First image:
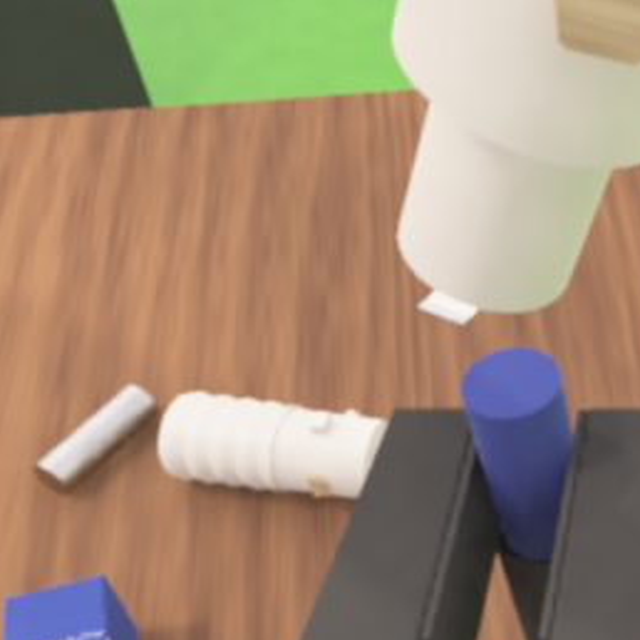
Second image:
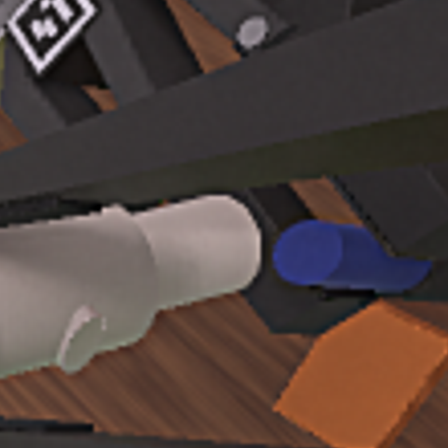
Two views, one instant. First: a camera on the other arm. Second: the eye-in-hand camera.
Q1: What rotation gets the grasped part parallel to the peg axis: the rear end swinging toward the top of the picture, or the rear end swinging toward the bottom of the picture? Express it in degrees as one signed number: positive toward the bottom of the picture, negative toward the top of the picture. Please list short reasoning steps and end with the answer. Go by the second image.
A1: Leading end at [222, 242]
30 mm back along its center line: [31, 291]
If it were straight, that would be at [77, 228]
The difference has a component of 69.9 px toward the bottom of the picture
At about 7.26 px/mm, that's 69.9 / 7.26 = 9.6 mm
Its rear end leans asin(9.6 / 30) = 19° that way, so its leading end points toward the top of the picture
Answer: -19
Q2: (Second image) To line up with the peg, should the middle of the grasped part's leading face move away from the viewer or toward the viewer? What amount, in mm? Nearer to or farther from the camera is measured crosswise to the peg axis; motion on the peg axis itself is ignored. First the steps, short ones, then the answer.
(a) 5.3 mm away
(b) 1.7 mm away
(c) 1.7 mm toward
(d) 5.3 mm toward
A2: The second image: leading end at [222, 242], peg at [307, 252]
The first image: leading end at [485, 254], peg at [511, 382]
Let g be the gap along the axis, d the offset away from the second image's camera, and s the offset downward in the second image
s ≈ -0.1 mm
In the second image it looks 10.1 mm out along the axis: 0.51 g + 0.86 d = 10.1
In the first image it looks 11.1 mm out along the axis: 0.72 g - 0.63 d + 0.3 s = 11.1
Solving: g = 16.9 mm, d = 1.7 mm
Answer: c
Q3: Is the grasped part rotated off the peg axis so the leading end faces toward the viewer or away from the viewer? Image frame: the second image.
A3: Toward
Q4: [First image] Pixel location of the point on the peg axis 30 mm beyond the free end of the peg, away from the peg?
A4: [442, 116]
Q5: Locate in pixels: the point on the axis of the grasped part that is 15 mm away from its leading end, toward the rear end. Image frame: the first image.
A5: [530, 112]
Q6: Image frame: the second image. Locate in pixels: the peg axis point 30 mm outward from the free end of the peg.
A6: [174, 239]
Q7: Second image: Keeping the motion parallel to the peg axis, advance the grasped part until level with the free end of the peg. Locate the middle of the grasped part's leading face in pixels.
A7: [295, 250]
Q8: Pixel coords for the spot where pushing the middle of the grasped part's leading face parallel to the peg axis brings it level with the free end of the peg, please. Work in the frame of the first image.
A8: [520, 391]
